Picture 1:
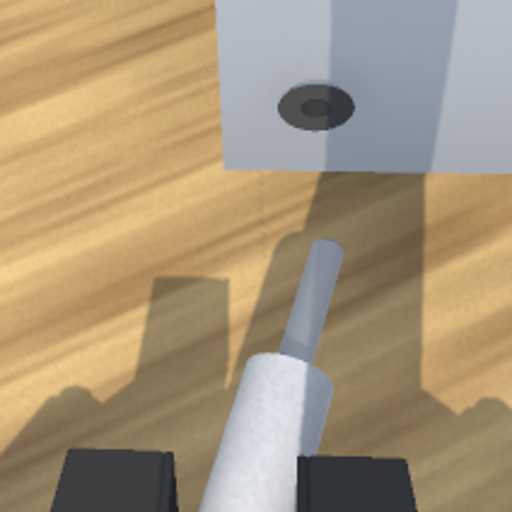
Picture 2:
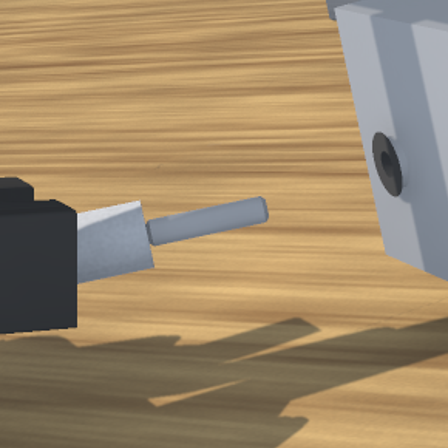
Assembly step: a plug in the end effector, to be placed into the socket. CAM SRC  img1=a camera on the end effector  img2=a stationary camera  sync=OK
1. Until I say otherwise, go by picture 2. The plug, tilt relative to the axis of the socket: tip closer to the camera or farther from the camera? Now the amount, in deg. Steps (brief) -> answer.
If it were straight, the plug would be seen about 73° from end-on
It's seen about 87° from end-on
Its rear end leans 87 - 73 = 14° farther from the camera, so its tip points closer to the camera
Answer: Closer, 14°

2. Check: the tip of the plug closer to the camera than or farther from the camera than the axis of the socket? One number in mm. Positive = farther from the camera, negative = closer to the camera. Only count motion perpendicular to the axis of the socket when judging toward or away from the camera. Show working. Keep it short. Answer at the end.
Picture 2: tip at (267, 208), socket at (387, 164)
Picture 1: tip at (329, 244), socket at (316, 108)
Let g be the gap along the axis, d the offset away from picture 2's camera, and s the offset downward in picture 2
s ≈ 1.1 mm
In picture 2 it looks 18.9 mm out along the axis: 0.94 g + 0.35 d = 18.9
In picture 1 it looks 1.2 mm across the axis (right is positive): -0.98 d + 0.2 s = 1.2
Solving: g = 20.5 mm, d = -1.0 mm
Answer: -1.0

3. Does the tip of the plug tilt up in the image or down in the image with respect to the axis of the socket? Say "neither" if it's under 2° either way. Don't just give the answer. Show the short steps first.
Tip at (267, 208)
20 mm back along its center line: (133, 236)
If it were straight, that would be at (140, 246)
The difference has a component of 11.6 px up in the image
At about 6.86 px/mm, that's 11.6 / 6.86 = 1.7 mm
Its rear end leans asin(1.7 / 20) = 5° that way, so its tip points down in the image
Answer: Down
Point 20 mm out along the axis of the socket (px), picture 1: (318, 237)
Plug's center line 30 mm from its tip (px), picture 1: (259, 478)
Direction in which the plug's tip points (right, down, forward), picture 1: [0.31, -0.74, 0.60]
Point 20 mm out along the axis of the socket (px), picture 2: (266, 200)
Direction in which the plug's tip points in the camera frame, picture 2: [0.97, -0.21, 0.10]
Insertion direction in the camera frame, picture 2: [0.89, -0.29, 0.35]
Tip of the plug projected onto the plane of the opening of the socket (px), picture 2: (391, 170)
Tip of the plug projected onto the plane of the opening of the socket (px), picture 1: (325, 111)
